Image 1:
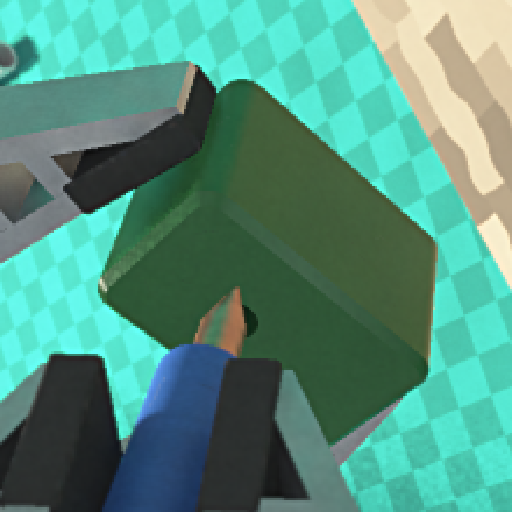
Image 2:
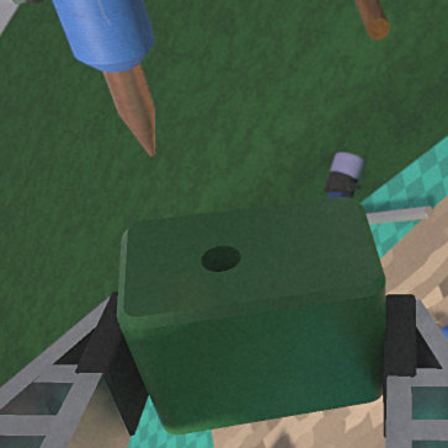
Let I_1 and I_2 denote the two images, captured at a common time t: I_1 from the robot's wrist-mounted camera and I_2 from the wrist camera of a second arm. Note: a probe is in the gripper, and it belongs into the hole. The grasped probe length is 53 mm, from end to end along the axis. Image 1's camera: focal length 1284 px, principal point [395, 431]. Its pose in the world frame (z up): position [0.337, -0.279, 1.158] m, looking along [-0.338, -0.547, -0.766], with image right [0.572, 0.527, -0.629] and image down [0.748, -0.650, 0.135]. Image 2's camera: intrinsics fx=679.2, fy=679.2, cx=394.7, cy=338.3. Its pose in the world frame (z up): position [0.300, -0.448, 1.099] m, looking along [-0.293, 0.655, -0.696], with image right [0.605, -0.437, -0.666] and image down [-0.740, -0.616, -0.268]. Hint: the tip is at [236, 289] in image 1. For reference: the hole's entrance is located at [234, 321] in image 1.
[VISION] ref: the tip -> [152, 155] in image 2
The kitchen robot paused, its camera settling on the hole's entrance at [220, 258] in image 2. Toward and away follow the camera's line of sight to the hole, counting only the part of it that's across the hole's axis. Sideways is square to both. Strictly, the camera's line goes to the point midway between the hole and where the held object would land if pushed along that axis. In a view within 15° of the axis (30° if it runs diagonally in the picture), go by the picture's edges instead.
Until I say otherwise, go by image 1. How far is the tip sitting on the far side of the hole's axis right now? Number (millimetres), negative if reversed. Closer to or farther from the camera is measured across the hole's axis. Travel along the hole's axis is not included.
-13
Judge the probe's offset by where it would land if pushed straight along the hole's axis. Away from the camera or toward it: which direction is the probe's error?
Toward the camera.
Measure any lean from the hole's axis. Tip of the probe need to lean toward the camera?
Yes
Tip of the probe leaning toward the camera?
No
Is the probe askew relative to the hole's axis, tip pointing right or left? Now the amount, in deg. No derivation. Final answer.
Right, 2.3 deg
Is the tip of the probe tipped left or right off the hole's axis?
Right
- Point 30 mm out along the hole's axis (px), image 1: [188, 504]
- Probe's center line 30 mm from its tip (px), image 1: [172, 484]
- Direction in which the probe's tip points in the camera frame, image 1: [0.10, -0.66, 0.74]
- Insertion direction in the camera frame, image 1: [0.07, -0.69, 0.72]
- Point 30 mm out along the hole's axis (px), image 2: [174, 56]
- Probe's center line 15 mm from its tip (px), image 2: [116, 52]
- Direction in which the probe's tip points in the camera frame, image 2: [0.03, 0.66, 0.75]
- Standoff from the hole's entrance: 11 mm
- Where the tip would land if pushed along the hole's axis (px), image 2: [170, 215]
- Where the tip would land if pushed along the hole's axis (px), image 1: [251, 230]
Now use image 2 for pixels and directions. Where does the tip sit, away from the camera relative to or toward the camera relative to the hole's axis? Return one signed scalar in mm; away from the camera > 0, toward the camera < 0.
+12
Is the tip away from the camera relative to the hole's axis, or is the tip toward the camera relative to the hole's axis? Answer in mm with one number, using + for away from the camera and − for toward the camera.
+12
